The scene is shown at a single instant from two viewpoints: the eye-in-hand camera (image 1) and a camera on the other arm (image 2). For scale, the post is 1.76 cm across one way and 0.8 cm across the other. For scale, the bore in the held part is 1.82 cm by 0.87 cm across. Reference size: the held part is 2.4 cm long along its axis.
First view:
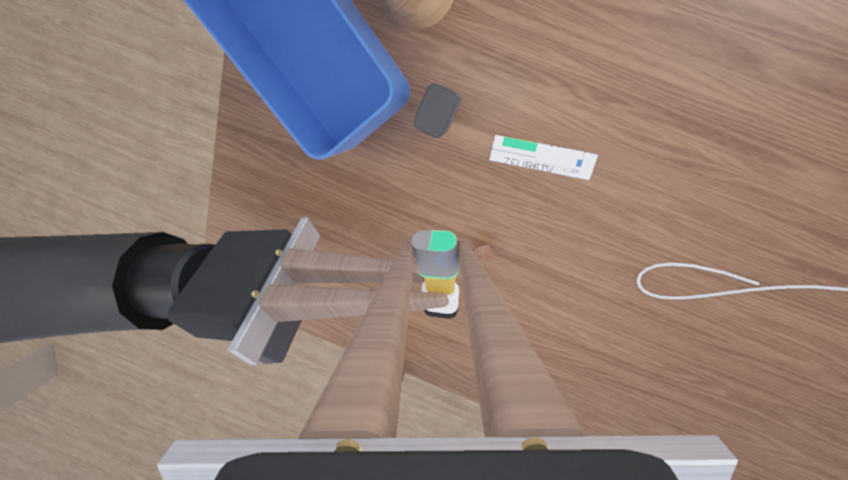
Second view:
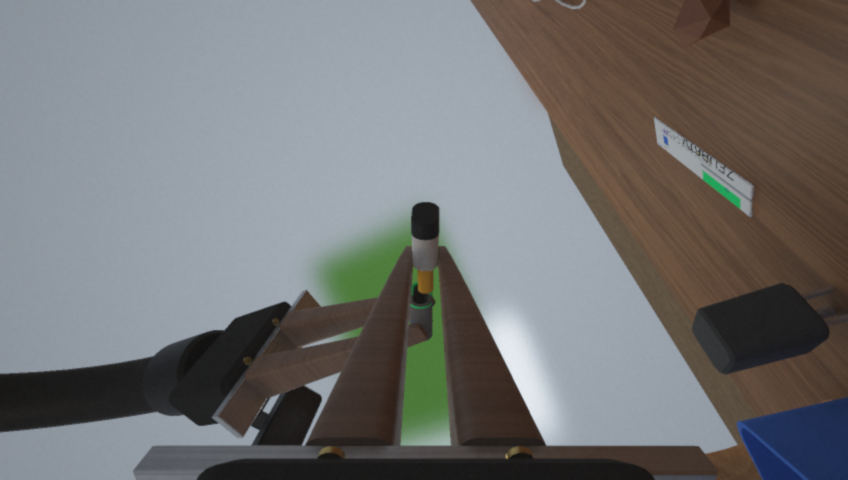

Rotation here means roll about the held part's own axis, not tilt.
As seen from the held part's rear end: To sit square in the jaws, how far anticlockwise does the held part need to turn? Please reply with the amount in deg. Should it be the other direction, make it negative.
10
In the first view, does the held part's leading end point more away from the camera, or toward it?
Away
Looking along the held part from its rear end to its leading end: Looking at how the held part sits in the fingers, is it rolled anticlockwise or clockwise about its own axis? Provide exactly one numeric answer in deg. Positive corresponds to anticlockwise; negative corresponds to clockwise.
-10
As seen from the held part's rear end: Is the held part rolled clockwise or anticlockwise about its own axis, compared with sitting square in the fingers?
Clockwise
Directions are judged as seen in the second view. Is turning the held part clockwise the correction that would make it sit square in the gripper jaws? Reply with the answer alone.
Yes
